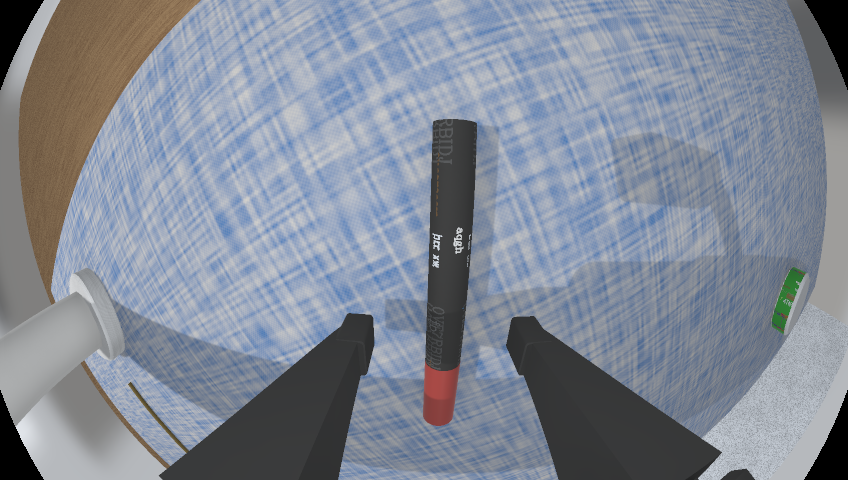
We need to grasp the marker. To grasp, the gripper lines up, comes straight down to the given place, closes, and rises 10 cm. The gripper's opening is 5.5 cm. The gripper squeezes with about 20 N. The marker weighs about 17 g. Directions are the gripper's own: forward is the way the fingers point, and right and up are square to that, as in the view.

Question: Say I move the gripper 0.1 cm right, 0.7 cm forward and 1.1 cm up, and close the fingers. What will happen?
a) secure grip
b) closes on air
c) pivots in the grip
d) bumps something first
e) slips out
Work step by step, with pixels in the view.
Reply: Open fingertips: [378, 299] and [509, 301]
Their height above the table: 0.8 cm
Way in: clear.
The fingers overlap it by 0.8 cm from their tips.
Width at the pads: 1.5 cm
Once gripped, the pads press on it about 5° from head-on.
Weight: about 17 g
Center of mass: [446, 303], 0.1 cm horizontally from the middle of where it's gripped
The pads can hold that.
Answer: a

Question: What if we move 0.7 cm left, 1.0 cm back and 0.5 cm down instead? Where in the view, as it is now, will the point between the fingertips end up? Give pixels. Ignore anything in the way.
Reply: [424, 357]

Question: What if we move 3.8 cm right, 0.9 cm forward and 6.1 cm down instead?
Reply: [500, 411]
